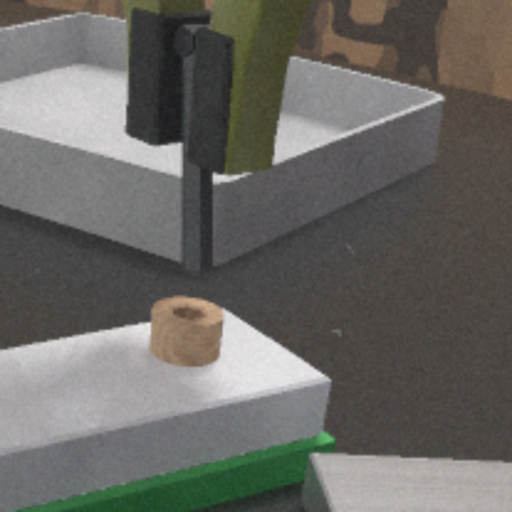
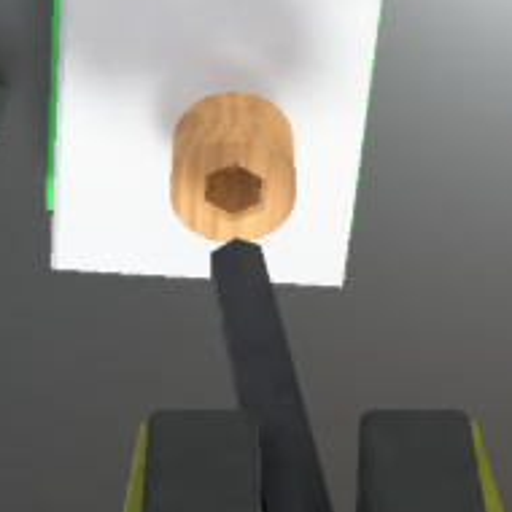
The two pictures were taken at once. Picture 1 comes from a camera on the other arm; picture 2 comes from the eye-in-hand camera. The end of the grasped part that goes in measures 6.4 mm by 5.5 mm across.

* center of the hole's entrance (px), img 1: (188, 311)
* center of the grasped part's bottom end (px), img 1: (197, 270)
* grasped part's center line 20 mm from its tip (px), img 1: (197, 169)
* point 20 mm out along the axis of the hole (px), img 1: (197, 216)
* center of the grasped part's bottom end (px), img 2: (234, 257)
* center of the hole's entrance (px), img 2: (233, 193)
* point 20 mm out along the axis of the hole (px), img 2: (231, 333)
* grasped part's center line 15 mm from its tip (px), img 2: (263, 376)
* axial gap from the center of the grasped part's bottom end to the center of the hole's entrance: 8.3 mm
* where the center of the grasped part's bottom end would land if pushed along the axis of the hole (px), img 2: (235, 202)
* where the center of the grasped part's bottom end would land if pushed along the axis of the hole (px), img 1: (193, 309)

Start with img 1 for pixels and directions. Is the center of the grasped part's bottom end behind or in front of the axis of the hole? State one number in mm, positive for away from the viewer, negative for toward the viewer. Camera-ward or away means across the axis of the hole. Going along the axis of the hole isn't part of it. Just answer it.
1.1

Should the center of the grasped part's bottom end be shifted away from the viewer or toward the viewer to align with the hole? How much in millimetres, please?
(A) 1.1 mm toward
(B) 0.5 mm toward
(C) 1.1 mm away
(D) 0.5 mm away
A

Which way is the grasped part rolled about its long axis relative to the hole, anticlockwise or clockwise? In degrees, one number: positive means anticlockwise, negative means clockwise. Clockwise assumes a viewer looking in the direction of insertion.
5

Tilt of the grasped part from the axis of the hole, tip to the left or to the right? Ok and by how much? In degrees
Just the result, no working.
5° right

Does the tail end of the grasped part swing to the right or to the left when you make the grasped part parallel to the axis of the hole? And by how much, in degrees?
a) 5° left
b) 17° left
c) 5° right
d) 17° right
c

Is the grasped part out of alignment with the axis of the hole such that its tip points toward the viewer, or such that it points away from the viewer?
toward

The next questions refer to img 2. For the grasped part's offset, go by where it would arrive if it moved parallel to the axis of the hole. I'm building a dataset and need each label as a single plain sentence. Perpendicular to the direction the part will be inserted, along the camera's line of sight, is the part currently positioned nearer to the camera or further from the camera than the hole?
It is positioned further from the camera.

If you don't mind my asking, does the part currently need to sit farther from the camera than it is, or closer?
closer

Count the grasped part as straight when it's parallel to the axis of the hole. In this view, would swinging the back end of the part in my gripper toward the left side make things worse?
No
